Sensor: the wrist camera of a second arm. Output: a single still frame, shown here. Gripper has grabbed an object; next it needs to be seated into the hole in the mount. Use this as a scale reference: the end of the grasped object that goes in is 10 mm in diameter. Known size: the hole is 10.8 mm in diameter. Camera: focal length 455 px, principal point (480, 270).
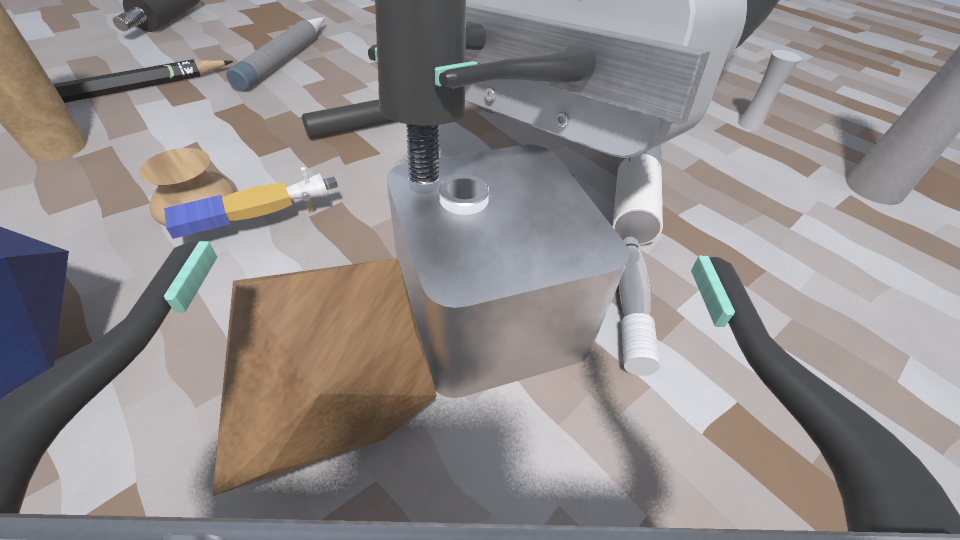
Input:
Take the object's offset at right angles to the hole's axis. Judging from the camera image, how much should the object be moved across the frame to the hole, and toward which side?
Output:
12.8 mm toward the right
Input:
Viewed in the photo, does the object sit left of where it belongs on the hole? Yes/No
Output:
Yes
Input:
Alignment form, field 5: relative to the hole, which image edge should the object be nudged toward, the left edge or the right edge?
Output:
Right edge
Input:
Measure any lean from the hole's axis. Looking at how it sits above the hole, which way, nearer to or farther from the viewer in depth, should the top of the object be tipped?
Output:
Toward the viewer
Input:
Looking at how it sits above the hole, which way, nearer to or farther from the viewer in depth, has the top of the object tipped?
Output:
Away from the viewer
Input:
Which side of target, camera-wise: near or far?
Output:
Far.
